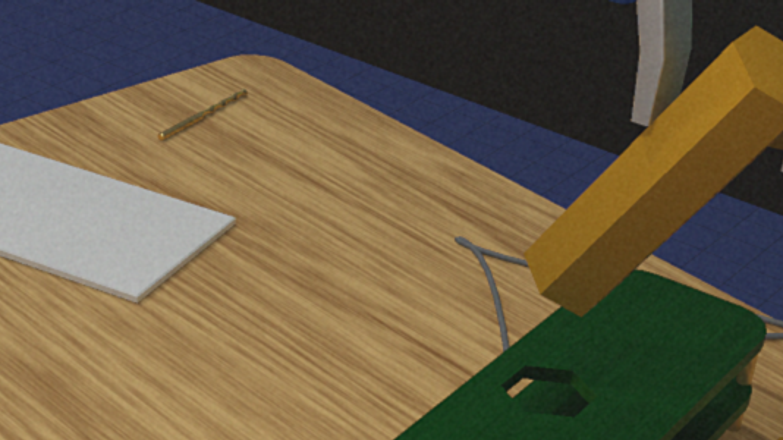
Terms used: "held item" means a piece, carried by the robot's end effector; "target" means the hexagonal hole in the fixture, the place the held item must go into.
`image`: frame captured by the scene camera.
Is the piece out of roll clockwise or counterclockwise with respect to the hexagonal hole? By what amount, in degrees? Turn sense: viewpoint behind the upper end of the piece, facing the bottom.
0°
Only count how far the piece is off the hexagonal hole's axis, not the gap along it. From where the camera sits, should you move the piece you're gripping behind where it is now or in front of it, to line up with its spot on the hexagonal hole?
In front
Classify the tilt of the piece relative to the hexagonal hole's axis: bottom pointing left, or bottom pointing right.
Left
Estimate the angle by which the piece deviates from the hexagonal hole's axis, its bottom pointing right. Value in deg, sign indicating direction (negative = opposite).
-28
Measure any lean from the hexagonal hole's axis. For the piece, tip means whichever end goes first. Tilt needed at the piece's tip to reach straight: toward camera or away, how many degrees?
Toward, 14°
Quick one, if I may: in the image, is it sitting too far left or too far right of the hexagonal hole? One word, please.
left
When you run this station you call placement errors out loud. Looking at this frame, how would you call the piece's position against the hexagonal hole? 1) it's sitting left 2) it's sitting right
1
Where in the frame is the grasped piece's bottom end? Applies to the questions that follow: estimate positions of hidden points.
(564, 275)
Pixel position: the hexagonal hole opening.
(549, 390)
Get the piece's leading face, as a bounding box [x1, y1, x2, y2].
[525, 237, 602, 314]
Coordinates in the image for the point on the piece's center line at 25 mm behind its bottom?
(617, 224)
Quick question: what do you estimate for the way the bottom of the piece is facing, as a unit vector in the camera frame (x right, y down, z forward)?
[-0.46, 0.51, 0.73]
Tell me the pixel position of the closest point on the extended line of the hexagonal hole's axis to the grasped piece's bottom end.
(567, 286)
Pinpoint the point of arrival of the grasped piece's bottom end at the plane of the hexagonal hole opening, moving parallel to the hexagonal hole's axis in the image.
(546, 379)
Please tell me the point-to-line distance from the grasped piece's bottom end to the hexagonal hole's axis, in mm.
6.2
